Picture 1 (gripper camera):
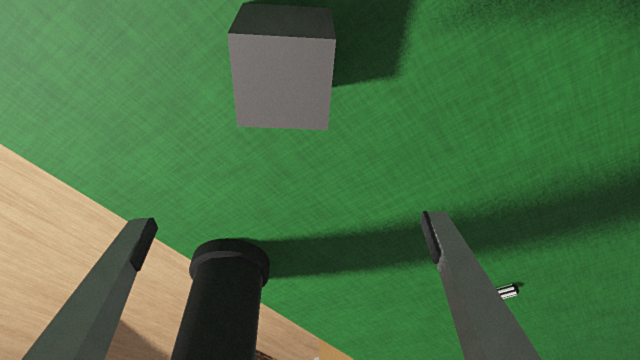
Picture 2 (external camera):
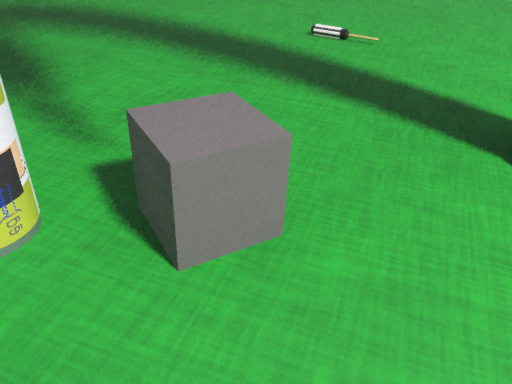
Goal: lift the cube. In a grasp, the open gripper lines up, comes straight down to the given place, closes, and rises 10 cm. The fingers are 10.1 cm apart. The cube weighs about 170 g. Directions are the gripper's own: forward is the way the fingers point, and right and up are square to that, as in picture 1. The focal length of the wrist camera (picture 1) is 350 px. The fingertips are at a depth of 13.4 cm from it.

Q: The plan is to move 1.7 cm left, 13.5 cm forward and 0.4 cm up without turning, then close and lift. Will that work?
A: Yes.
